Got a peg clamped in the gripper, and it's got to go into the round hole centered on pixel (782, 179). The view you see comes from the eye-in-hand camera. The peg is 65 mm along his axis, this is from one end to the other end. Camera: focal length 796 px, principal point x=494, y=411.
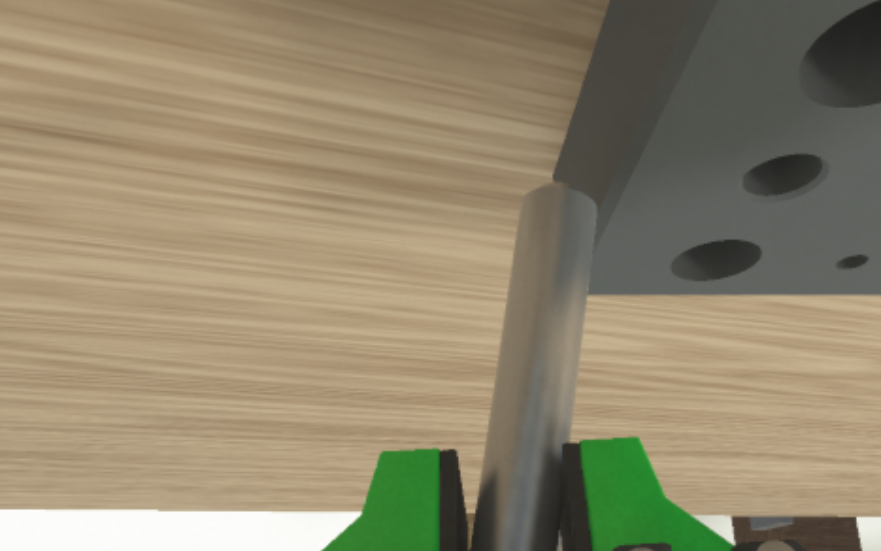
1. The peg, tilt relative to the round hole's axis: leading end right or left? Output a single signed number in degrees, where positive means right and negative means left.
11
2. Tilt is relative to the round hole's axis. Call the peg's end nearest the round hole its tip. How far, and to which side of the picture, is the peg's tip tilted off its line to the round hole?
11° to the right
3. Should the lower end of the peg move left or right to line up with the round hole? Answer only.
right
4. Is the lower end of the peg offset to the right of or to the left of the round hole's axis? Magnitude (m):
left, 0.0336 m
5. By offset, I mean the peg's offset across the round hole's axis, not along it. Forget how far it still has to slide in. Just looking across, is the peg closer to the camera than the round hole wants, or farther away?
closer
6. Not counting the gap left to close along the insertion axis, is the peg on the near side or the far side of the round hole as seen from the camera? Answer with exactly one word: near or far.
near
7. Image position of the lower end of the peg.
x=560, y=196
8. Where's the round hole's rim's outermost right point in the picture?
x=823, y=172
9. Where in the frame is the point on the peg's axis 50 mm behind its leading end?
x=517, y=519
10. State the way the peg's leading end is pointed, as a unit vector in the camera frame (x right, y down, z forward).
[0.14, -0.95, 0.26]
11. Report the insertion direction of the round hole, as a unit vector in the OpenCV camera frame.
[-0.05, -0.96, 0.28]
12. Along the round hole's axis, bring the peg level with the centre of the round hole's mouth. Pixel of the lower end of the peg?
x=558, y=176
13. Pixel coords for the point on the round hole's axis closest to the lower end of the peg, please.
x=785, y=198
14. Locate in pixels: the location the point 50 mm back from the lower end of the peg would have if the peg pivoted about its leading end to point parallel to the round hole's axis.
x=587, y=521
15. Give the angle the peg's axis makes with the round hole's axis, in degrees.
11 degrees
